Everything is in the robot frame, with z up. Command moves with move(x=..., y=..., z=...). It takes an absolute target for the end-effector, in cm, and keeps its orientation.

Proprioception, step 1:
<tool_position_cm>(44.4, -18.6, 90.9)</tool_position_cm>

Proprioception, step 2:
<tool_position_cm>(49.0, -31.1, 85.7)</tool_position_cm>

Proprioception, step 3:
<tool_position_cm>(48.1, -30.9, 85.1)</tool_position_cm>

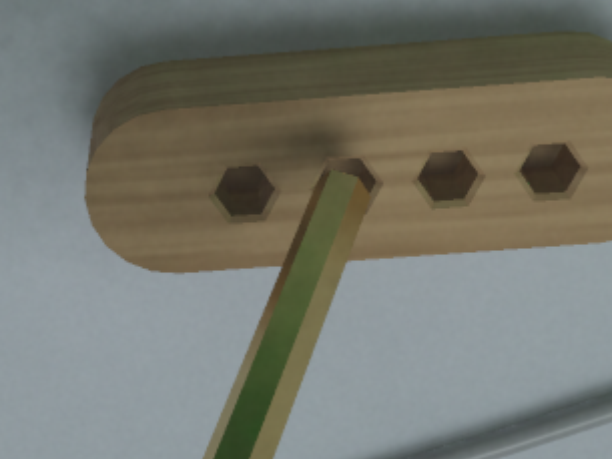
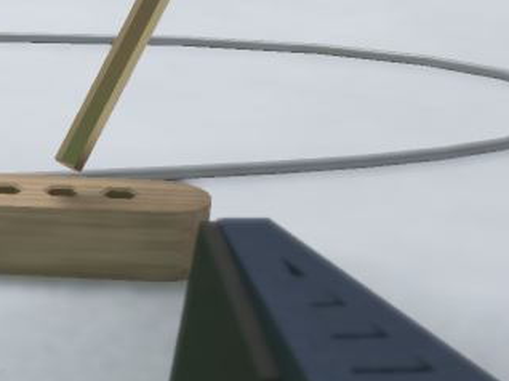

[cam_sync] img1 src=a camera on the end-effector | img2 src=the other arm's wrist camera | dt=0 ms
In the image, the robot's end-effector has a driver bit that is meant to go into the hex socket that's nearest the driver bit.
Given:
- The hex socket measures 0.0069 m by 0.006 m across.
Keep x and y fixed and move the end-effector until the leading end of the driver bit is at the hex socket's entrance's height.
move(x=48.1, y=-30.9, z=84.5)
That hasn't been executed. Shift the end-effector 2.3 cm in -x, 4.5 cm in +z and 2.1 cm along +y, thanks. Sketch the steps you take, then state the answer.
Now at (48.1, -30.9, 85.1)
Move by (-2.3, 2.1, 4.5)
x: 48.1 - 2.3 = 45.8
y: -30.9 + 2.1 = -28.8
z: 85.1 + 4.5 = 89.6
Final answer: move(x=45.8, y=-28.8, z=89.6)
